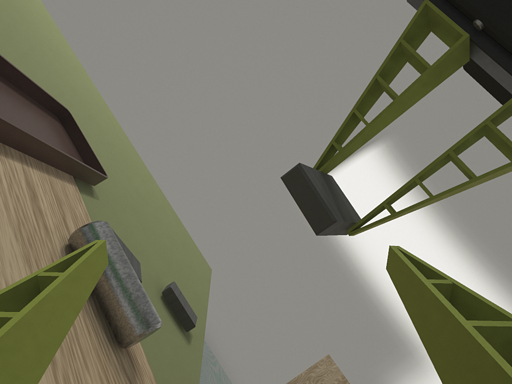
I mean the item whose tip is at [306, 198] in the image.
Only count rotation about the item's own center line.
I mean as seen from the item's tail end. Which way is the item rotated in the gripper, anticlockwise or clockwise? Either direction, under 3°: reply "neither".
Anticlockwise

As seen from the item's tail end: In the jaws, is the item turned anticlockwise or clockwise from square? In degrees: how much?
Anticlockwise, 4°

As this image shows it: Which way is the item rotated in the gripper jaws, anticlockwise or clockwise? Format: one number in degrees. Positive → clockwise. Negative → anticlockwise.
4

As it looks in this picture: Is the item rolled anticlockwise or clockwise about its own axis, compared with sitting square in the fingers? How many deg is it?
Clockwise, 4°

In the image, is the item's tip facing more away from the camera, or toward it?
Toward
